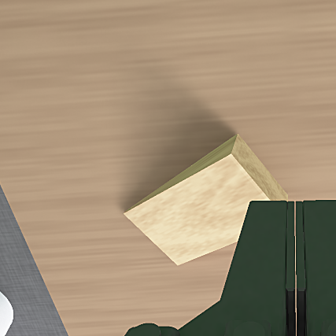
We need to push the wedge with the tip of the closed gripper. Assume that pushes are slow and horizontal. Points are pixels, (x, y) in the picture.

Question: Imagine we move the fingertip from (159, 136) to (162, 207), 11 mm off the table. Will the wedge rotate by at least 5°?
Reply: Yes.

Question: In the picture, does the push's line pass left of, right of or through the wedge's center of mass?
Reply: Left of it

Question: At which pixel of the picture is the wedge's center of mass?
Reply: (218, 201)

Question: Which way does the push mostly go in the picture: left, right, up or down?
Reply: down
